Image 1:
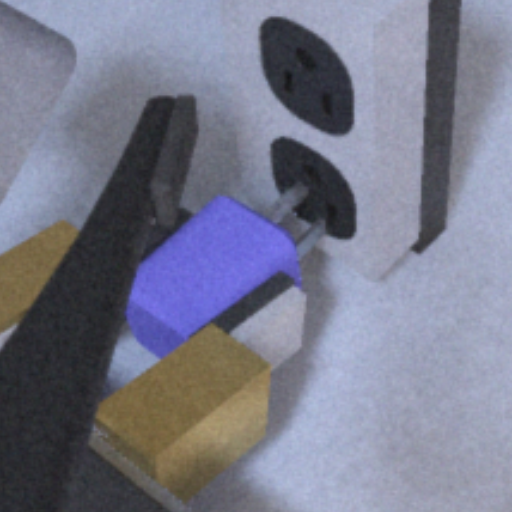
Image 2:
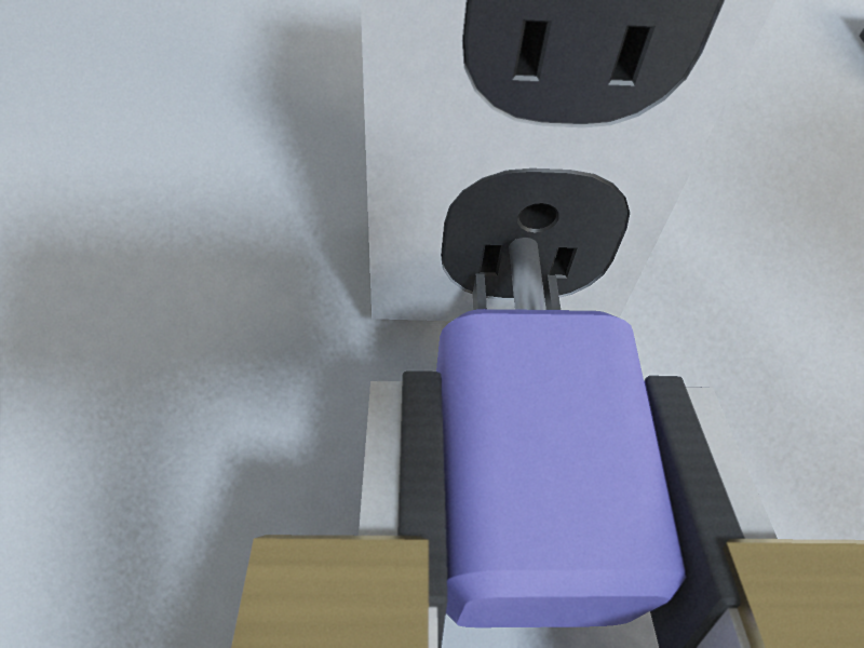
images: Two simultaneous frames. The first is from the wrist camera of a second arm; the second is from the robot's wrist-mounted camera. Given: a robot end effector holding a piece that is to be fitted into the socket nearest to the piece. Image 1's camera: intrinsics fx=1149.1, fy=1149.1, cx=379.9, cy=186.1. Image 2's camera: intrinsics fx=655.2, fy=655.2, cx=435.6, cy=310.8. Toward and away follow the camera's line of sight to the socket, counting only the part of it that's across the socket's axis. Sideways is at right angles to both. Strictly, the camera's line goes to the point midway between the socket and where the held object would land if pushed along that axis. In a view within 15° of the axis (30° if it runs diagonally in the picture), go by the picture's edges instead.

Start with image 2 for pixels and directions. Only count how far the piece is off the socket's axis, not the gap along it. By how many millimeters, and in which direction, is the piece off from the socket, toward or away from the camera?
4 mm away from the camera

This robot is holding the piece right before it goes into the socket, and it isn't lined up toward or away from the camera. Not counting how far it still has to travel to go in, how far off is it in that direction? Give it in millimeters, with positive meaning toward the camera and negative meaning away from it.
-4 mm

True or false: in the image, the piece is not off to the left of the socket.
False

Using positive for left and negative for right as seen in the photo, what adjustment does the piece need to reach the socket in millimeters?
-3 mm

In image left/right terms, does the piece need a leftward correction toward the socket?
No

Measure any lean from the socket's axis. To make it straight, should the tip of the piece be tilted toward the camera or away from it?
The tip should be tilted 2° away from the camera.

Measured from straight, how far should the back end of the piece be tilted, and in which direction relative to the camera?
2°, toward the camera
